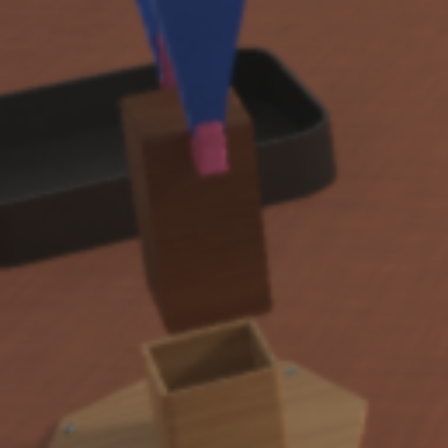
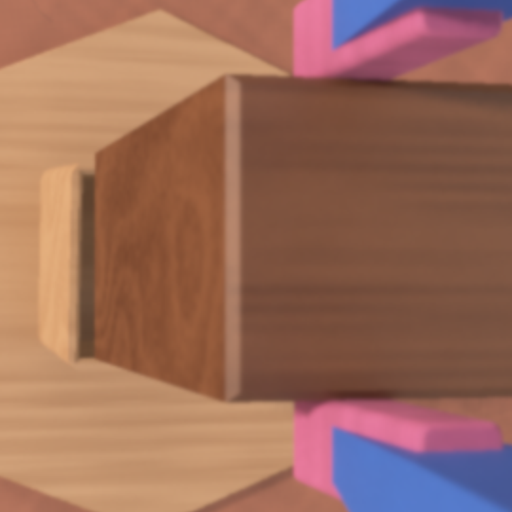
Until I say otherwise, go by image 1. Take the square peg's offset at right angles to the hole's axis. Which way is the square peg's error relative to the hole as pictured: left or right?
Right

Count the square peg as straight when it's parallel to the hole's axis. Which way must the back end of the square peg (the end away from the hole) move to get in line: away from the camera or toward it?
Away from the camera

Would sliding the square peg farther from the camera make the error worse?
No

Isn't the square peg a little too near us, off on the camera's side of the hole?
Yes

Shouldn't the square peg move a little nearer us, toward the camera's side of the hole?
No
